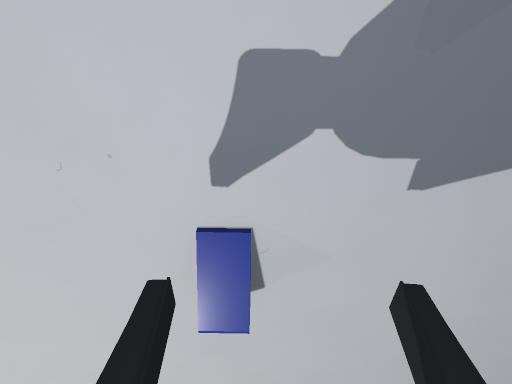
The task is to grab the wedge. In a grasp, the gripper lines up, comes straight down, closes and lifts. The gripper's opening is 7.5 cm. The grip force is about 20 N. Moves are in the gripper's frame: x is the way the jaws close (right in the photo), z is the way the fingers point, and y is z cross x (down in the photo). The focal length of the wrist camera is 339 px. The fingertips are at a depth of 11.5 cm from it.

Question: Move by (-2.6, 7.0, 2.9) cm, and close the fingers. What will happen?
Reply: It's held firmly, and lifts cleanly.

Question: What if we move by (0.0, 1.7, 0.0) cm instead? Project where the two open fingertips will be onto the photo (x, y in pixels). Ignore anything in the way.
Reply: (179, 319) and (381, 322)

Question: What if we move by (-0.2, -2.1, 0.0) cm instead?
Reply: (156, 247) and (404, 251)

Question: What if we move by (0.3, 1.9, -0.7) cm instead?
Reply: (184, 339) and (394, 342)

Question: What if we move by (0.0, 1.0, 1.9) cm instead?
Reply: (186, 266) and (372, 269)

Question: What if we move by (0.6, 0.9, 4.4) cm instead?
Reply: (207, 222) and (370, 225)

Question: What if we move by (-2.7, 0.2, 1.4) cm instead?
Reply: (109, 261) and (308, 264)

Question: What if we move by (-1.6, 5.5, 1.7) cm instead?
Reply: (163, 331) and (320, 334)

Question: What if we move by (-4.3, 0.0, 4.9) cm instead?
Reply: (100, 199) and (265, 201)
